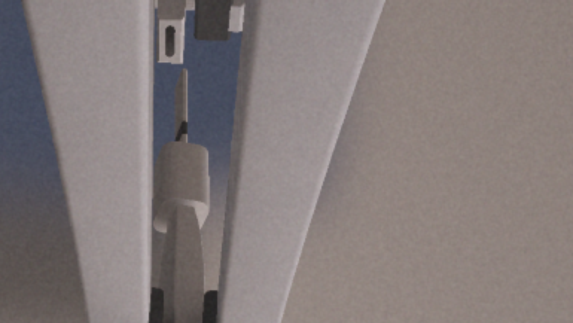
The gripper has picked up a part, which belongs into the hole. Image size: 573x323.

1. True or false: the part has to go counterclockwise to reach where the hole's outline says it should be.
True.
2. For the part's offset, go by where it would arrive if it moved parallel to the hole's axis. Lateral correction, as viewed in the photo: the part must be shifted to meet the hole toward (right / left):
Left
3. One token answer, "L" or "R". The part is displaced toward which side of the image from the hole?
R
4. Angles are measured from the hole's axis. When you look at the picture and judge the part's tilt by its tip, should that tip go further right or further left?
The tip should go further right.
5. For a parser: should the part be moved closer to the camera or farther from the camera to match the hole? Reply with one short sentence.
It should be moved closer to the camera.
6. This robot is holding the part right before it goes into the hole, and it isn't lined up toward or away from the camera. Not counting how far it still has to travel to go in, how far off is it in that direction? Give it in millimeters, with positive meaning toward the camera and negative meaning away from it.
-3 mm
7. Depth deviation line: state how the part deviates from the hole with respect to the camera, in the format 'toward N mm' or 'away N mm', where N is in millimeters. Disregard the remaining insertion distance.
away 3 mm
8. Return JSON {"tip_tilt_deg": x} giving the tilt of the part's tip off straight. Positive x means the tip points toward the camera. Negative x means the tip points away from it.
{"tip_tilt_deg": 9}
